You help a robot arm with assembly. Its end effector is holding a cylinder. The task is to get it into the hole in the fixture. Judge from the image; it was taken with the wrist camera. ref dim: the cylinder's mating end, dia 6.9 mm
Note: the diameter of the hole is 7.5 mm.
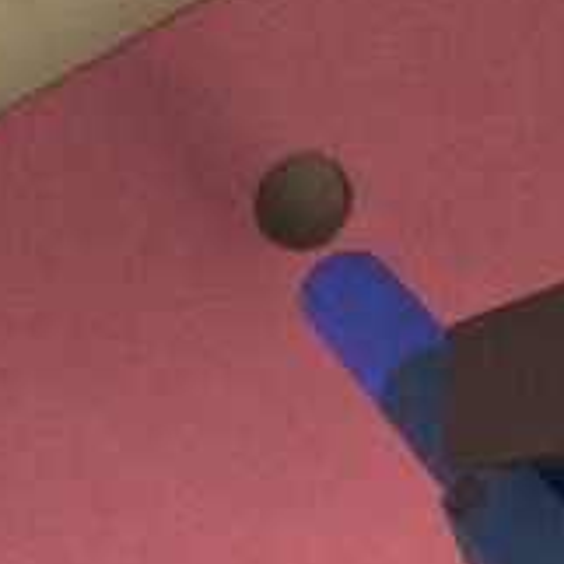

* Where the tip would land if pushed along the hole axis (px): (302, 280)
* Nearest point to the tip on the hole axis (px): (346, 208)

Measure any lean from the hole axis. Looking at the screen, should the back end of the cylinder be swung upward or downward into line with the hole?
upward

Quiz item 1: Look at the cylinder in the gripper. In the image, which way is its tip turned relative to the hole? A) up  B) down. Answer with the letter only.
A

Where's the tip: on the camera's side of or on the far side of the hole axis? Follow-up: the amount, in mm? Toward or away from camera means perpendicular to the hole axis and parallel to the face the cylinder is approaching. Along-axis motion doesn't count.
Far side, 1.5 mm

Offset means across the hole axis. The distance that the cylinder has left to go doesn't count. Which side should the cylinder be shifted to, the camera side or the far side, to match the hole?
The camera side, 1.5 mm.

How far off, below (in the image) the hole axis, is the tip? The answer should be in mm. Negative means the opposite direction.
6.1

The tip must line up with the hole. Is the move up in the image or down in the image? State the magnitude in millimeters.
Up, 6.1 mm
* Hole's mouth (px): (304, 202)
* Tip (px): (343, 289)
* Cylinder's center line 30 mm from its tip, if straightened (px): (529, 334)
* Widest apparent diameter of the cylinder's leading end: 97 px
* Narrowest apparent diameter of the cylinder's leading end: 77 px
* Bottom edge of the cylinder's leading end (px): (326, 330)
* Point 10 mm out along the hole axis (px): (354, 209)
